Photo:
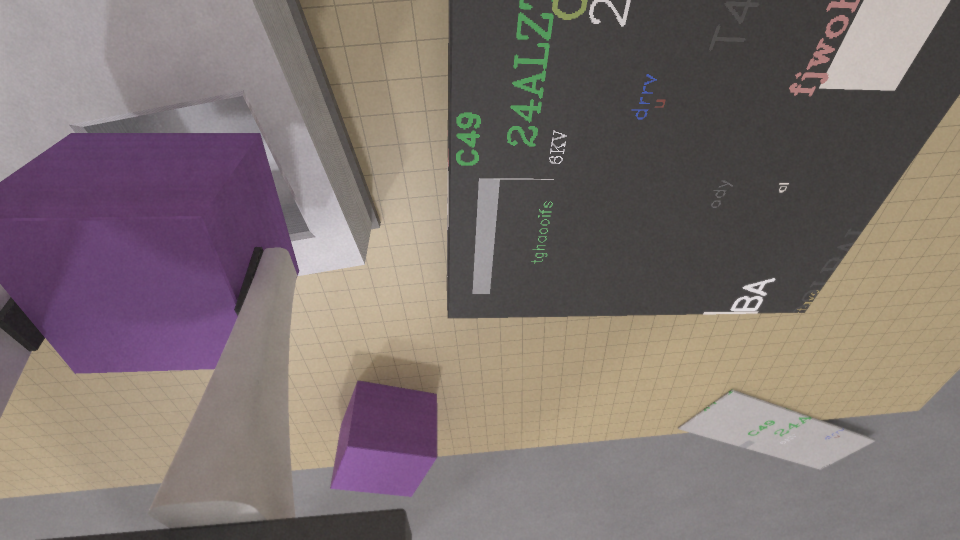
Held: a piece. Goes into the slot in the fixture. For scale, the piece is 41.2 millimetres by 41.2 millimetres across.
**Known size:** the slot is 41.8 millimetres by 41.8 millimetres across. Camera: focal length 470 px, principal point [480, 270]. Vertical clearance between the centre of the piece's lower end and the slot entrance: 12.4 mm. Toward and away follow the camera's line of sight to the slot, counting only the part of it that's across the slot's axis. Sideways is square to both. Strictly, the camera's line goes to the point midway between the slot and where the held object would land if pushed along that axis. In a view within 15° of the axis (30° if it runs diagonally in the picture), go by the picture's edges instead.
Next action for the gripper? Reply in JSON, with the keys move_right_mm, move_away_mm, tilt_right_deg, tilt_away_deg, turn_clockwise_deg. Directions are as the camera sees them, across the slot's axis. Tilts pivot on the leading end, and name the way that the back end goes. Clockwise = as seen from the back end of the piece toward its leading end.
{"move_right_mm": -2.0, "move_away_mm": 2.7, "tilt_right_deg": 1, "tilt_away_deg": 0, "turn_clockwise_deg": -11}
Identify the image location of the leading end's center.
[199, 209]
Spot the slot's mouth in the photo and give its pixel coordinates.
[205, 186]
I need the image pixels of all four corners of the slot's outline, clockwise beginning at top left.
[79, 129], [240, 98], [308, 233], [176, 257]
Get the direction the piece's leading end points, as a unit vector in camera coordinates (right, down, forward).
[-0.06, -0.64, 0.77]
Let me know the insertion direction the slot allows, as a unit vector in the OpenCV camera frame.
[-0.07, -0.65, 0.76]
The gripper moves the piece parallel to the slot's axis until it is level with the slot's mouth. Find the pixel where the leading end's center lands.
[216, 184]
